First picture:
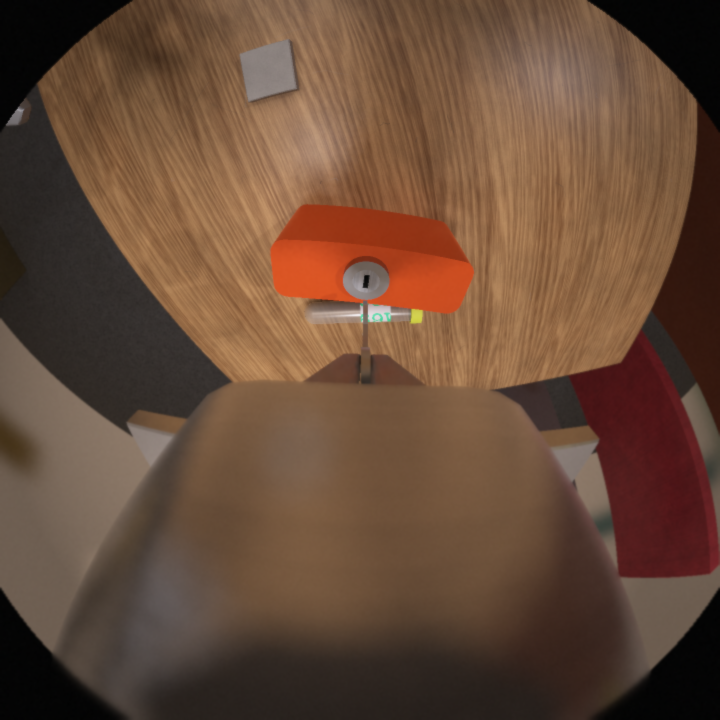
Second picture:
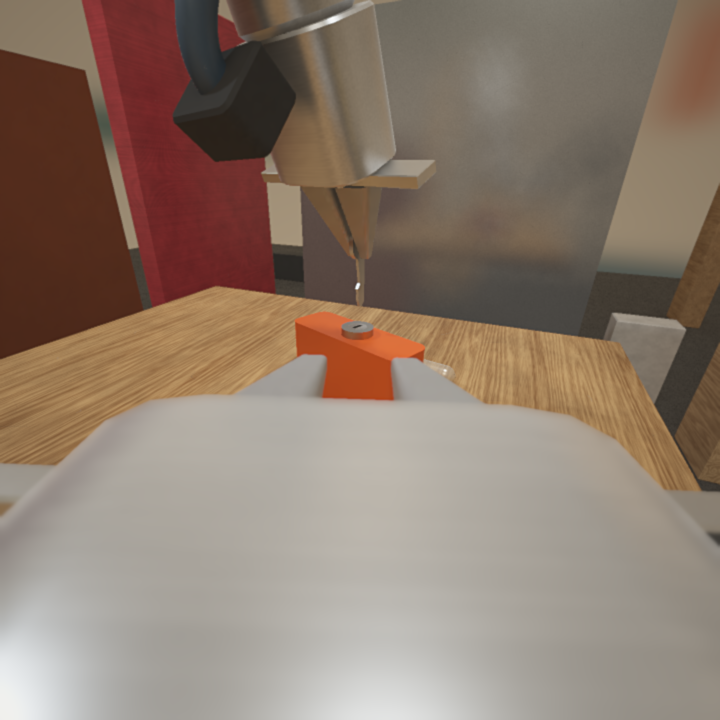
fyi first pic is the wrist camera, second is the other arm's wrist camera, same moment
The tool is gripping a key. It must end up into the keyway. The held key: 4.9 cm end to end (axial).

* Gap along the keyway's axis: 14.0 mm
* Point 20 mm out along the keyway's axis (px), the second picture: x=358, y=297
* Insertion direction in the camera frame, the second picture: [-0.01, 0.90, 0.44]
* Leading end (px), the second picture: x=359, y=306
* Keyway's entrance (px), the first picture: x=366, y=281
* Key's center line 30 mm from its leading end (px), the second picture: x=360, y=260
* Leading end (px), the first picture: x=365, y=302
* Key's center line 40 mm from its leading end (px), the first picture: x=364, y=377
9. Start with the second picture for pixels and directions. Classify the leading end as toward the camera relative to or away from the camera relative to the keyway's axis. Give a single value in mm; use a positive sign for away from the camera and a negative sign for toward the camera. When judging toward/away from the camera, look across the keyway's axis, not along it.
1.2
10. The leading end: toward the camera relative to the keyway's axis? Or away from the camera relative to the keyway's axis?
Away
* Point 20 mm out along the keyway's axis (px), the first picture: x=365, y=308
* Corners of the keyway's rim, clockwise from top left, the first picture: x=364, y=274, x=369, y=275, x=367, y=288, x=362, y=287
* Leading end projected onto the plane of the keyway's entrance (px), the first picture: x=365, y=284
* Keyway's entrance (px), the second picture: x=357, y=326
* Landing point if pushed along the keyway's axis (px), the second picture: x=359, y=325
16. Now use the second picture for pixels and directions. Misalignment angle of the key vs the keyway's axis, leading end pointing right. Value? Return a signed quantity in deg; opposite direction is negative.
1
